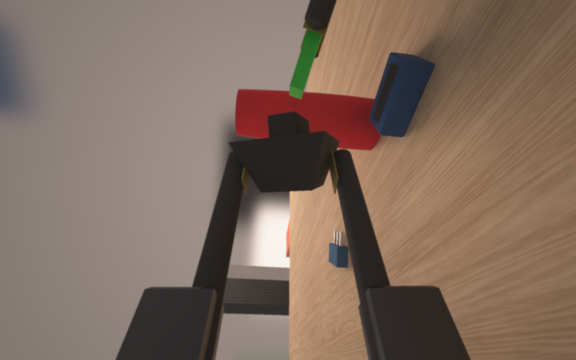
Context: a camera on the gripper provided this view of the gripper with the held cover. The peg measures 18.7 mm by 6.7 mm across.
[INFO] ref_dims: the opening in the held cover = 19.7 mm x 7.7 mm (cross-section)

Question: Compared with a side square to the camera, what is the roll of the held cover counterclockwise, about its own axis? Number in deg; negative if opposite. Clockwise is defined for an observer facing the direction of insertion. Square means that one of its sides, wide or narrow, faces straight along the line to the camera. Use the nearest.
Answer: +17
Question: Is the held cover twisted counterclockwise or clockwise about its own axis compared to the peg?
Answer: Counterclockwise
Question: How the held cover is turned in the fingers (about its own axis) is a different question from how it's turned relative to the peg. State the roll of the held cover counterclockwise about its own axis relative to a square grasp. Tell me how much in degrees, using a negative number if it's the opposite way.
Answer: +18
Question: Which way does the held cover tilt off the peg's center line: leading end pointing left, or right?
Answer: Left
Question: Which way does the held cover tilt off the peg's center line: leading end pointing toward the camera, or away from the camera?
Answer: Away
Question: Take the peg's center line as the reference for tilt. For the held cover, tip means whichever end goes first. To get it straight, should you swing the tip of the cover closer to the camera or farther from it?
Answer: closer
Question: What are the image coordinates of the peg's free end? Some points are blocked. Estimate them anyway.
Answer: (295, 93)
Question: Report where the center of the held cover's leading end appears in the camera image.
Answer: (289, 118)
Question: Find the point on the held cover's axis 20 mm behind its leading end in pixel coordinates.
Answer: (292, 157)
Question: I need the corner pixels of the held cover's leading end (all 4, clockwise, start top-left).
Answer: (266, 115), (295, 110), (309, 120), (285, 124)
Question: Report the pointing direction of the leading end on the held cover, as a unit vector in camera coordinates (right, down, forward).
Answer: [-0.07, -1.00, -0.06]
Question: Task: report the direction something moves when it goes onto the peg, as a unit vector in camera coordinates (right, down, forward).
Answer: [0.32, -0.94, -0.12]
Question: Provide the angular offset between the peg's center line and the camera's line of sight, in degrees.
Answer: 77°
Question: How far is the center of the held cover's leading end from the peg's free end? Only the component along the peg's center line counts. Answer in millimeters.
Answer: 13.1 mm
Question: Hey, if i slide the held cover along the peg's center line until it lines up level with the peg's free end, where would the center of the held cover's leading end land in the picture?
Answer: (297, 92)
